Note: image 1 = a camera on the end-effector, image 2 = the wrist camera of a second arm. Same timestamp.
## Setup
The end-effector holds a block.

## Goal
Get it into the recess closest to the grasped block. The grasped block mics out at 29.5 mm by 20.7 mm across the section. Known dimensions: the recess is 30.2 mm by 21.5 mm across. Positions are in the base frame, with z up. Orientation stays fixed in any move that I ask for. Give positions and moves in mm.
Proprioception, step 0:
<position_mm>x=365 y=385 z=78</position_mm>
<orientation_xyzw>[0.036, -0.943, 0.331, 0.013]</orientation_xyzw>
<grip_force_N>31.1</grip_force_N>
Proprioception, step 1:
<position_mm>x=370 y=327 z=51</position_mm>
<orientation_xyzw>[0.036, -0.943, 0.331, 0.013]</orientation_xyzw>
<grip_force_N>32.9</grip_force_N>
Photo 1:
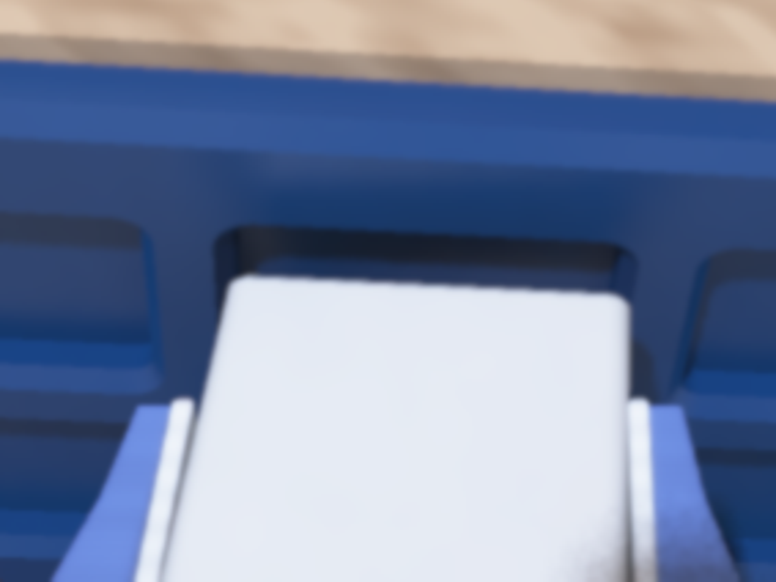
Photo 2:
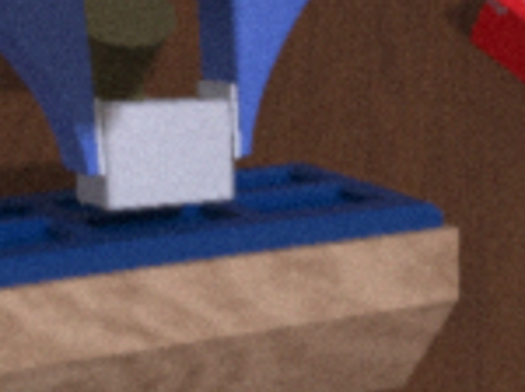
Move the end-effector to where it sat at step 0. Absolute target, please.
x=365 y=385 z=78

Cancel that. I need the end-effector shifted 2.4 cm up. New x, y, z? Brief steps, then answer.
Now at x=370 y=327 z=51
Move by x=0 y=0 z=24
x: 370 + 0 = 370
y: 327 + 0 = 327
z: 51 + 24 = 75
So: x=370 y=327 z=75
